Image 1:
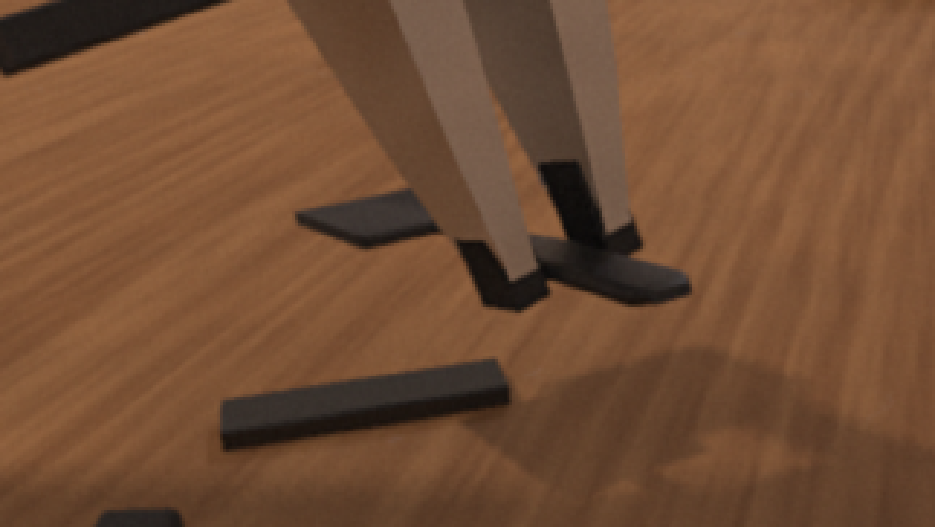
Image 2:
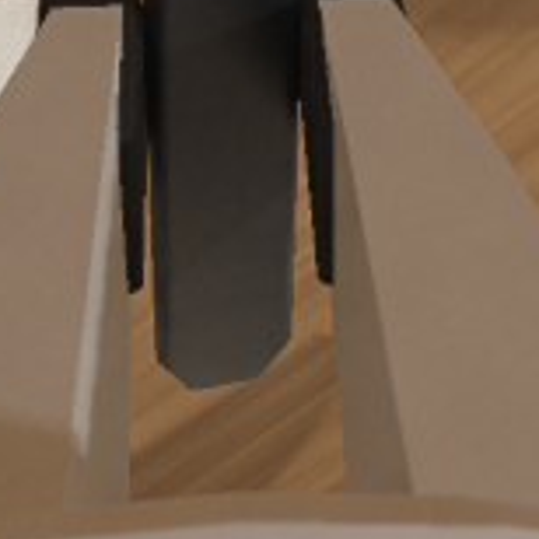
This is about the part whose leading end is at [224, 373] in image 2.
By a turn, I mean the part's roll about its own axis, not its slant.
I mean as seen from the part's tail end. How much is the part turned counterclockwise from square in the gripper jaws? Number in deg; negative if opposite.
+12
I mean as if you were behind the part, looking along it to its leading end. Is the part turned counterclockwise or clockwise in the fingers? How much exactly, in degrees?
counterclockwise, 12°
